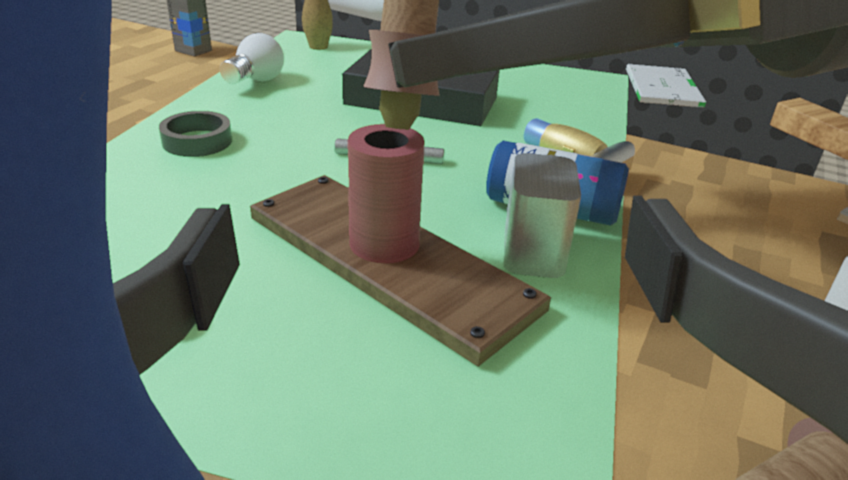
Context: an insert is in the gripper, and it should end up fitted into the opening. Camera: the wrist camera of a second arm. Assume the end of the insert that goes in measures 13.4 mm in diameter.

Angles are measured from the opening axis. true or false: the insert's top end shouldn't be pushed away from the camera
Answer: true
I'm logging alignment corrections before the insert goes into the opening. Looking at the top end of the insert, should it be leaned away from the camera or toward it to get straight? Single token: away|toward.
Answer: toward
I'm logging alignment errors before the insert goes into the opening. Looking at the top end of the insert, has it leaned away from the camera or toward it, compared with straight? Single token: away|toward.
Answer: away
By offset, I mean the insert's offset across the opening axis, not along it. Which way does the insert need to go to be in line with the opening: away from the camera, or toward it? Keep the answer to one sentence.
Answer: It needs to go away from the camera.
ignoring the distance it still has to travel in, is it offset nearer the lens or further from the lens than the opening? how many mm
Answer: nearer the lens, 2.1 mm
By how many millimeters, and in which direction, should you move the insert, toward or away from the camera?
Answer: 2.1 mm away from the camera
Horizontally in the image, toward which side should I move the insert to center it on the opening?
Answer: The left.
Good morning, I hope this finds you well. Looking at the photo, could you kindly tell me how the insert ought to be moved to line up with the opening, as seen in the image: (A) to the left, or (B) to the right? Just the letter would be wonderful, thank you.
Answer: A
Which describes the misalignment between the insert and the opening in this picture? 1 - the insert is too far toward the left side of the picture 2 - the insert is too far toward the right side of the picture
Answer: 2
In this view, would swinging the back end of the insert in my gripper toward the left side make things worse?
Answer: No
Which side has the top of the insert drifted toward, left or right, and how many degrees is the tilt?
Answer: Right, 5°
